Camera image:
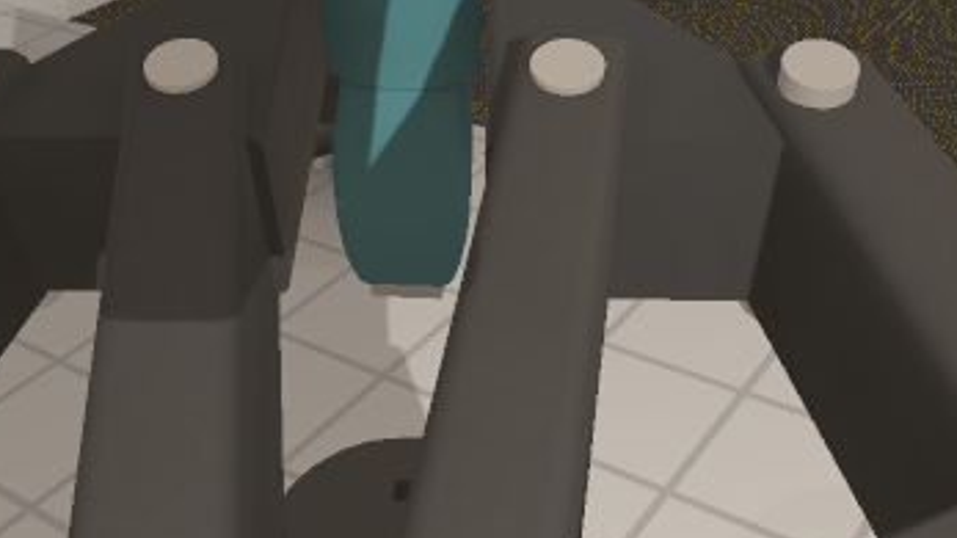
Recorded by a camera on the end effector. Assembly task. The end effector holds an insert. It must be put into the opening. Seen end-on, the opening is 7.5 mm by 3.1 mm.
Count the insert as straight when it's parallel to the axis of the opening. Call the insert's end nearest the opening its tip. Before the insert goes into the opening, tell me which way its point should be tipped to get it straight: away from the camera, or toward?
Toward
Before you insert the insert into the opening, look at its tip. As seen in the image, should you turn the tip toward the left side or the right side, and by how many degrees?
The right side, 3 degrees
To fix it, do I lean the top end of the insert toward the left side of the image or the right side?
Left side
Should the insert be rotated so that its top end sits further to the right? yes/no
no
